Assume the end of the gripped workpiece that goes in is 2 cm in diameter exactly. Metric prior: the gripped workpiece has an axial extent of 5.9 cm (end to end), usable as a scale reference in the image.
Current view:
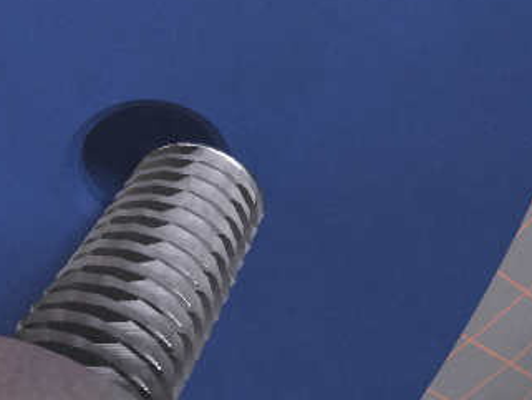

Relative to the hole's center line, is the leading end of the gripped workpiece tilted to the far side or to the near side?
near side
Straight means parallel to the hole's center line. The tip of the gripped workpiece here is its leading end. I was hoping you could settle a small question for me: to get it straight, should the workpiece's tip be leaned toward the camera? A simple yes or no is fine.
No
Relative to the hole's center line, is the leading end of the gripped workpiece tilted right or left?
right
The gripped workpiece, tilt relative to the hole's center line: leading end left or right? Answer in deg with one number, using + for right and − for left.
17.0
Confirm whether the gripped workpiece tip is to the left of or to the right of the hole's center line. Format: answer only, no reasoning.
right
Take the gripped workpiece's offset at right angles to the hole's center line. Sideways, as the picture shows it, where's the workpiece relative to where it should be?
Too far right
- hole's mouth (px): [147, 173]
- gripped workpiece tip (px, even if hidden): [198, 194]
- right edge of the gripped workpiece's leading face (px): [259, 208]
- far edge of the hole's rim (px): [143, 228]
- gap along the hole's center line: 4.4 mm
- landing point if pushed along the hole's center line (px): [199, 178]
